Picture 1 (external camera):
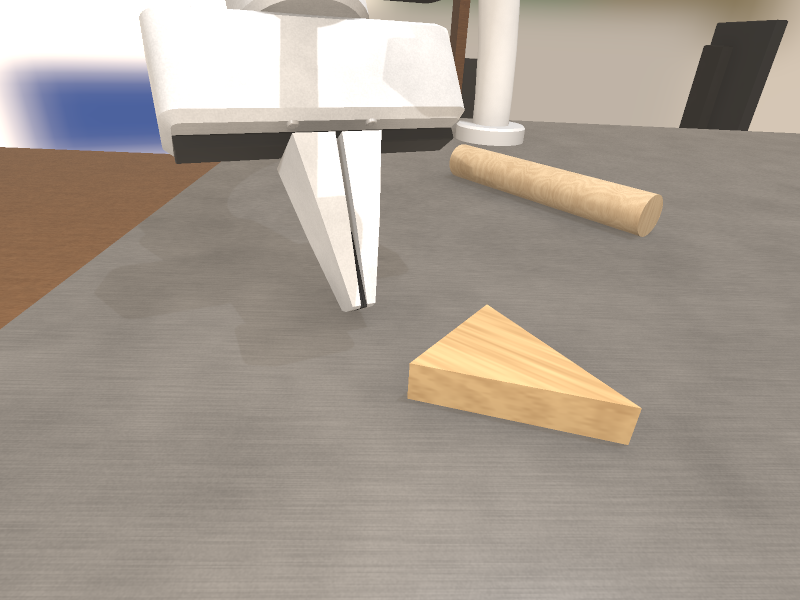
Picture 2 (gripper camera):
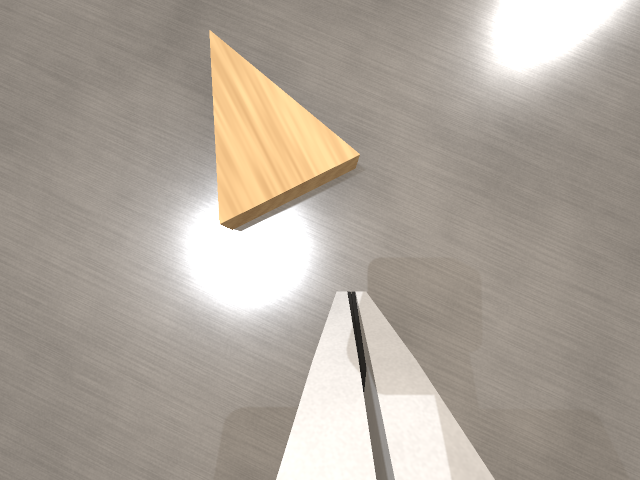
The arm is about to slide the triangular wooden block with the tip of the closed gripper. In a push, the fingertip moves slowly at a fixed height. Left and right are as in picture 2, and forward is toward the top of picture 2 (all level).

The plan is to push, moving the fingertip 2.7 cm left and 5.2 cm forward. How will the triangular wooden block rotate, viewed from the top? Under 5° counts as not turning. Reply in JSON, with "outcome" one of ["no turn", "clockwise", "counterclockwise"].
{"outcome": "no turn"}

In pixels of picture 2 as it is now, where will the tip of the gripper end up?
(279, 168)

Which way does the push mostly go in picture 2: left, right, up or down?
up

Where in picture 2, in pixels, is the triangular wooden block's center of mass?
(266, 142)

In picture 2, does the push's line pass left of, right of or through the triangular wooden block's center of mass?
Through it

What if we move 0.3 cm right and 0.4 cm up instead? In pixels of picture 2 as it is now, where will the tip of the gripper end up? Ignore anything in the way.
(360, 309)
